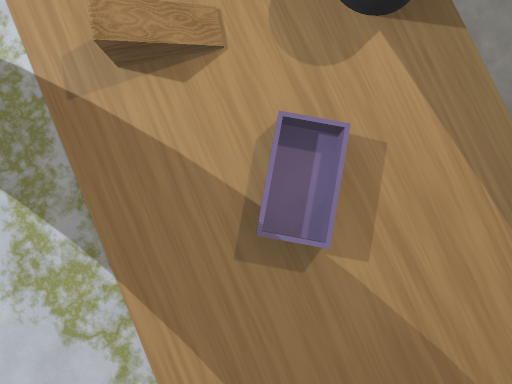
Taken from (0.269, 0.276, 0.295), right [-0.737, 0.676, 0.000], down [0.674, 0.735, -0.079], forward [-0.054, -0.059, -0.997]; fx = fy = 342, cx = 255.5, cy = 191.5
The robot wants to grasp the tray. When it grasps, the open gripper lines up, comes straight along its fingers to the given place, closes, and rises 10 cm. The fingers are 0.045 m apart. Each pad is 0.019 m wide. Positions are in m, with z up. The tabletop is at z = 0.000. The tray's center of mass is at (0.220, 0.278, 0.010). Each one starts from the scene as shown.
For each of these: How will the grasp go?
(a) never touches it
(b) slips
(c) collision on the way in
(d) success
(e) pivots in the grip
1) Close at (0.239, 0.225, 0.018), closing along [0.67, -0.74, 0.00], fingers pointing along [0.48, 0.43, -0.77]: c
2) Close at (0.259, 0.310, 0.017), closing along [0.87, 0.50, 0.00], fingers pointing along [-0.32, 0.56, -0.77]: d
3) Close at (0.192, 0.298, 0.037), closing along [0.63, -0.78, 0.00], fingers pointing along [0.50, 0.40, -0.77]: a
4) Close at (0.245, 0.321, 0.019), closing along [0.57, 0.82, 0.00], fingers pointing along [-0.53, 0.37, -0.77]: d
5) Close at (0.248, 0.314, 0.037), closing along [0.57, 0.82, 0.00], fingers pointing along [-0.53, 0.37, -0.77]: a
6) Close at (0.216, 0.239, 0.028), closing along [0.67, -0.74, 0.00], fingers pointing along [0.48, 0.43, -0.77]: d
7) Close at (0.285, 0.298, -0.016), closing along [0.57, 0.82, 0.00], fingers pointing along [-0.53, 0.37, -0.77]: c
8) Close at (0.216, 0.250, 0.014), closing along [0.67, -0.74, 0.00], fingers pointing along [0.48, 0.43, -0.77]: d
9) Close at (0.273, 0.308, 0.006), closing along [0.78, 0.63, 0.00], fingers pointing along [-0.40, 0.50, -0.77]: c
